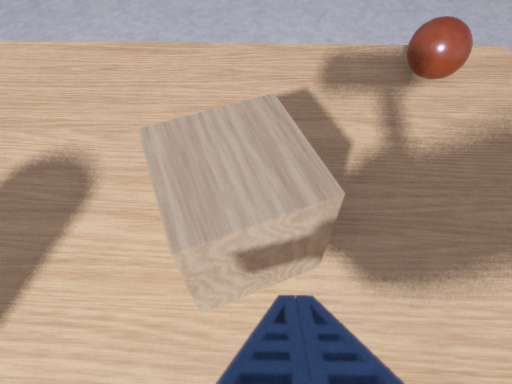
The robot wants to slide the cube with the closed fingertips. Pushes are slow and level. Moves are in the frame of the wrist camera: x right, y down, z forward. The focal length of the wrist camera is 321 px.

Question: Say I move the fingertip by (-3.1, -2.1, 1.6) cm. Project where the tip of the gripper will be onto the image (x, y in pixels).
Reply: (203, 233)

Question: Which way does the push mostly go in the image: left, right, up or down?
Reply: left

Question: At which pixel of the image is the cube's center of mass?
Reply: (237, 204)

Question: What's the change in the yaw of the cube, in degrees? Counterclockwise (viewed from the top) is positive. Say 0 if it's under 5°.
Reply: -16

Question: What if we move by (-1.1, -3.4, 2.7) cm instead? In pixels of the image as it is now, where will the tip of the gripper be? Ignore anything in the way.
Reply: (257, 194)

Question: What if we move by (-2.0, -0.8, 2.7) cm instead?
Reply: (236, 263)
